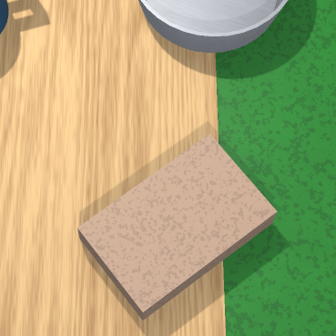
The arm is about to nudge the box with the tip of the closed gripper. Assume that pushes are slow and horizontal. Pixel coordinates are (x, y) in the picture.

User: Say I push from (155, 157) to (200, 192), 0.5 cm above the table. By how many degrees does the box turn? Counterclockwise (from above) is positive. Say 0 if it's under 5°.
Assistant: -21
